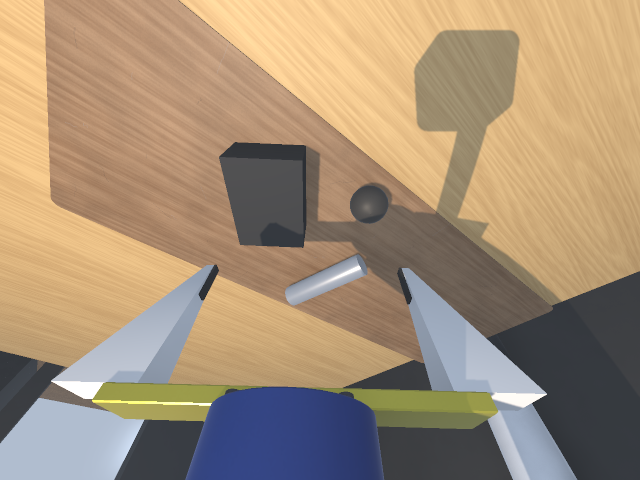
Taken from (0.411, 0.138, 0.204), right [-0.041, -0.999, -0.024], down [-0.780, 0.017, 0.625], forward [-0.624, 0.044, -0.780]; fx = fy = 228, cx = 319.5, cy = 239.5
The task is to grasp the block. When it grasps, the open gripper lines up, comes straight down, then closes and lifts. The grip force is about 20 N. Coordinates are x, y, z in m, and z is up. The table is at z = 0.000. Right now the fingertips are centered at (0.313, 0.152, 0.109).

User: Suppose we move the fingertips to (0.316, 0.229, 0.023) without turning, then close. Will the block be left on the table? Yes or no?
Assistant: Yes

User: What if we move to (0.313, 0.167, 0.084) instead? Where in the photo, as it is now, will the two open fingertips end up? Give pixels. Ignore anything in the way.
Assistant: (209, 241) and (365, 243)

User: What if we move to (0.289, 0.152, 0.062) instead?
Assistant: (249, 246) and (378, 248)

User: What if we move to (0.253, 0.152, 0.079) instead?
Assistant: (253, 290) and (377, 293)

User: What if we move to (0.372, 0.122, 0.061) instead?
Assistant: (265, 138) and (446, 139)

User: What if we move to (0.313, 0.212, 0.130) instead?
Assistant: (95, 295) and (292, 299)

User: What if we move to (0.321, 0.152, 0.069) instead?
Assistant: (235, 219) and (386, 221)

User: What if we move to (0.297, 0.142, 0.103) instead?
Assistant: (243, 277) and (406, 279)

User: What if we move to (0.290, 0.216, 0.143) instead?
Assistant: (96, 341) and (286, 345)
